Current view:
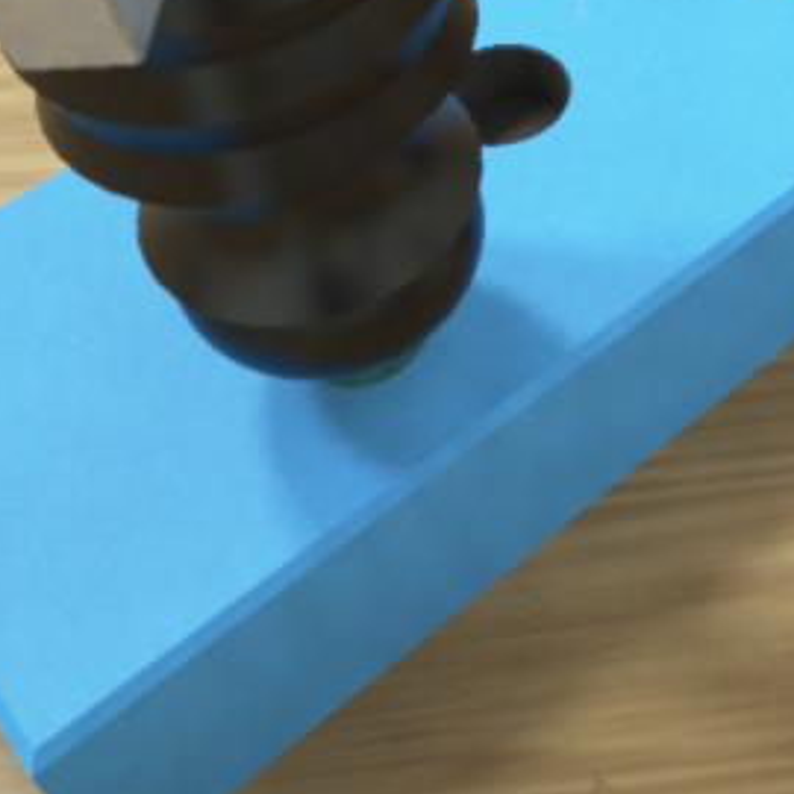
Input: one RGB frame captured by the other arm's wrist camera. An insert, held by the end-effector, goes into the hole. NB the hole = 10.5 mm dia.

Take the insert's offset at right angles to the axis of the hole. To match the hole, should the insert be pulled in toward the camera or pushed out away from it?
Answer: Pushed out
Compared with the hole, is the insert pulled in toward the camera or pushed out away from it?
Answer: Pulled in
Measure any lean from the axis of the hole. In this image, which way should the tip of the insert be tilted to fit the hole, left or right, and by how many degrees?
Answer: Left, 2 degrees
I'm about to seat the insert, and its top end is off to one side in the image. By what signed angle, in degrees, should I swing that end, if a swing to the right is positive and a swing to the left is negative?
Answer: 2°
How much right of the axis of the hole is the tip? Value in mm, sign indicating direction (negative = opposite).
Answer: -13.3
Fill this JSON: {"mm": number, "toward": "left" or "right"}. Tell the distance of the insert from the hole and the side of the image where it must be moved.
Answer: {"mm": 13.3, "toward": "right"}
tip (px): (363, 331)
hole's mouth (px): (501, 93)
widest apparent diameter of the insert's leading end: 137 px
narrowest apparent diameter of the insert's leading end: 103 px
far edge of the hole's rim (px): (488, 48)
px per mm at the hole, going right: 13.0
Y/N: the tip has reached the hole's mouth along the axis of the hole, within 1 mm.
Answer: yes
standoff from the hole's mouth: 0.3 mm
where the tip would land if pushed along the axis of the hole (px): (364, 333)
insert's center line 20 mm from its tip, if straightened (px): (306, 138)
